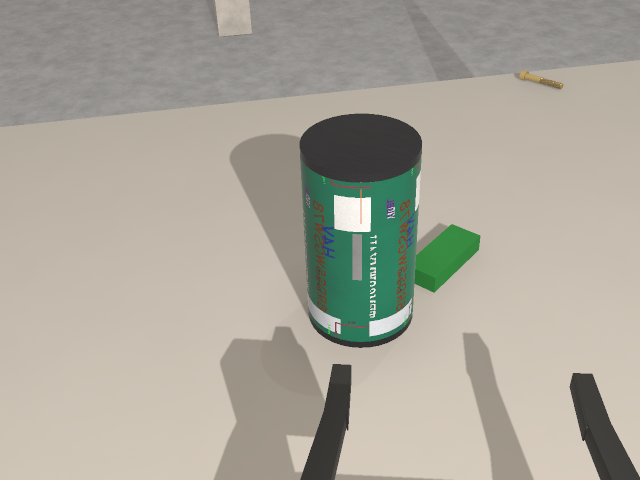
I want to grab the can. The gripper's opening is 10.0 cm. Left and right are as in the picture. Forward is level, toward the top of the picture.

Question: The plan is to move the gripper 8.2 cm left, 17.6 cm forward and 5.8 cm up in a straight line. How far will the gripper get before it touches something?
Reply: About 14.3 cm
